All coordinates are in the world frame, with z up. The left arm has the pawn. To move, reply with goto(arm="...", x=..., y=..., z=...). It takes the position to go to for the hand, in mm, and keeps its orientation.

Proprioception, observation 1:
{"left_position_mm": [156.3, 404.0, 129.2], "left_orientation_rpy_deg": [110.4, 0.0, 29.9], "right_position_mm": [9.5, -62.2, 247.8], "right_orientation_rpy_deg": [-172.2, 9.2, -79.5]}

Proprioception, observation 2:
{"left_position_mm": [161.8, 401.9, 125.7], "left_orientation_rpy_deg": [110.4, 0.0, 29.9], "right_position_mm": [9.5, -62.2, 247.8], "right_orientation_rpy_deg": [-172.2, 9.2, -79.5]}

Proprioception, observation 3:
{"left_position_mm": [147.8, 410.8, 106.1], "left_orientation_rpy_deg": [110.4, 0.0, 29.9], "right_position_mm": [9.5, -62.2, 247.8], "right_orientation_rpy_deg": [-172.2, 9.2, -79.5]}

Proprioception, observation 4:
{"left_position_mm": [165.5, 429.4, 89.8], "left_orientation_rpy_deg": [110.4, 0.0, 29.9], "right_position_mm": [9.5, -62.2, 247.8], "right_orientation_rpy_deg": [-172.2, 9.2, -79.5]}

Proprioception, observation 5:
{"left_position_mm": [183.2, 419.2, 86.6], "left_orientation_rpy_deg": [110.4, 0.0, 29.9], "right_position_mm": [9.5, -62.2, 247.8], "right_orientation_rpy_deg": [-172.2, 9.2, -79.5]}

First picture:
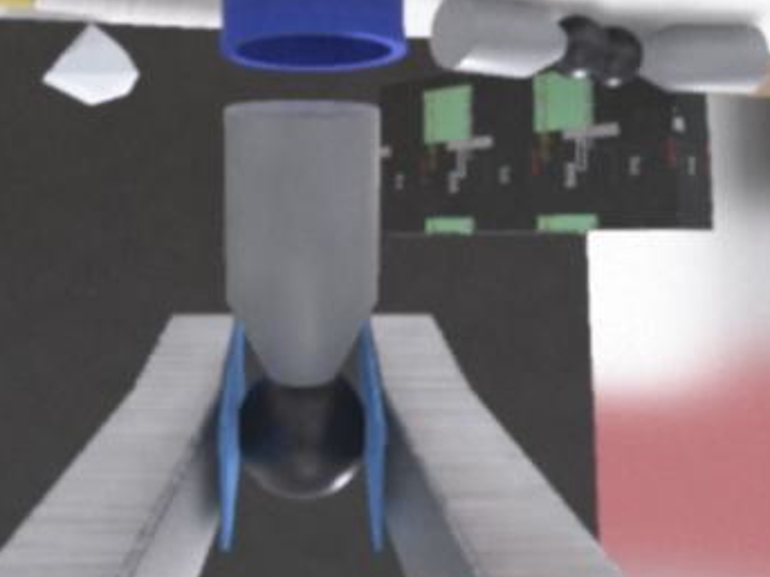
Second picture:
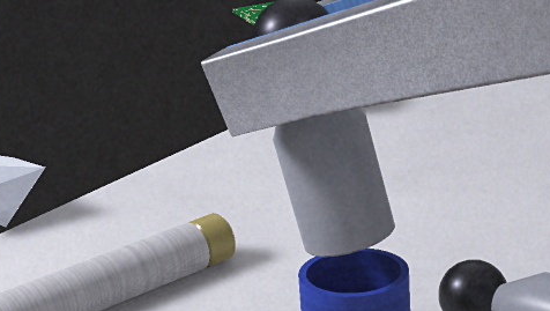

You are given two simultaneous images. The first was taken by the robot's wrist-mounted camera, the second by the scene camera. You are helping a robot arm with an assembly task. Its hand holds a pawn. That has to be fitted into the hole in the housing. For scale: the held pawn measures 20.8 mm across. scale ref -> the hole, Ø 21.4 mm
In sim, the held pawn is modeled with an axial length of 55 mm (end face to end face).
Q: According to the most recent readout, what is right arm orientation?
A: [-172.2, 9.2, -79.5]
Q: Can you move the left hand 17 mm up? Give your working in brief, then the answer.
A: Now at [183.2, 419.2, 86.6]
Move by [0.0, 0.0, 17.0]
x: 183.2 + 0.0 = 183.2
y: 419.2 + 0.0 = 419.2
z: 86.6 + 17.0 = 103.6
Final answer: goto(arm="left", x=183.2, y=419.2, z=103.6)
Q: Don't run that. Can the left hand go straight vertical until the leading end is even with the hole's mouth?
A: goto(arm="left", x=183.2, y=419.2, z=79.4)
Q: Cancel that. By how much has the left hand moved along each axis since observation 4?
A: [17.7, -10.2, -3.2]
